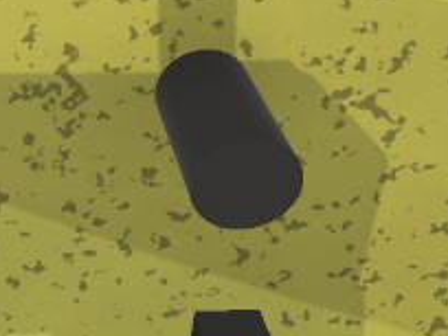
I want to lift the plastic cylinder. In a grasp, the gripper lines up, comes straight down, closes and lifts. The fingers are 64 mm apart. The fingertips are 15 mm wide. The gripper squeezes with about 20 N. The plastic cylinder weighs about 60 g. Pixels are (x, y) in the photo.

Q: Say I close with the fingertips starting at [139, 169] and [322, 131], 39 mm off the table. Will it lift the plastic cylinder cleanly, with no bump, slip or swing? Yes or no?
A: Yes
